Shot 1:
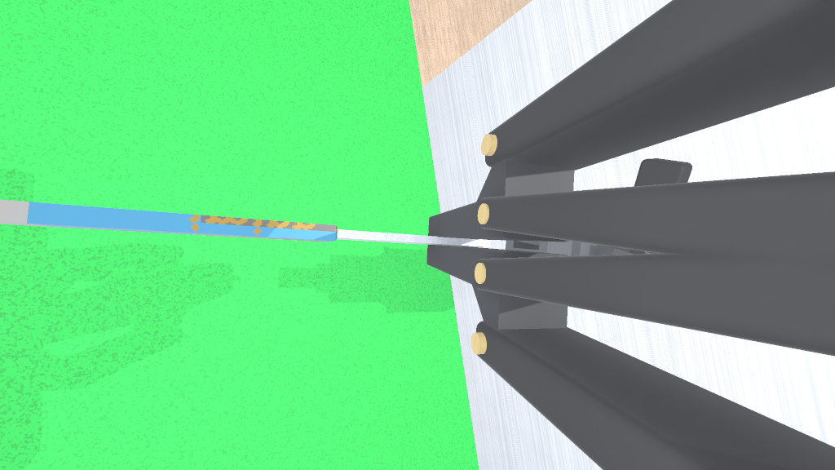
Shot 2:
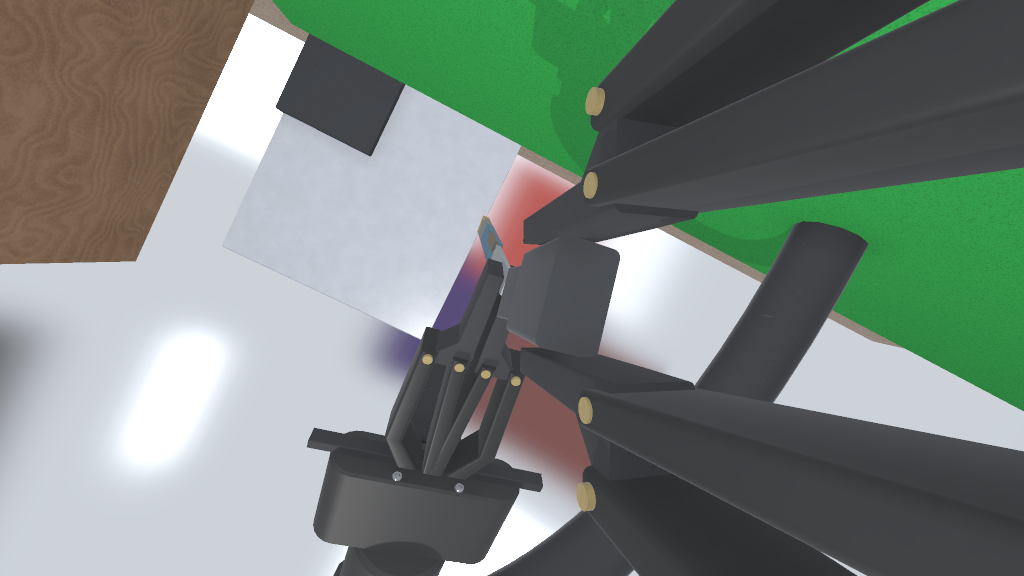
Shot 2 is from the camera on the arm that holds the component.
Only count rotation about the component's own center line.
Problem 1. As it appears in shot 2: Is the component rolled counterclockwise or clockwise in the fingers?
clockwise
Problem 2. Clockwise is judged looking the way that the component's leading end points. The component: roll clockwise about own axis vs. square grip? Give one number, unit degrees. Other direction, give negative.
13.4
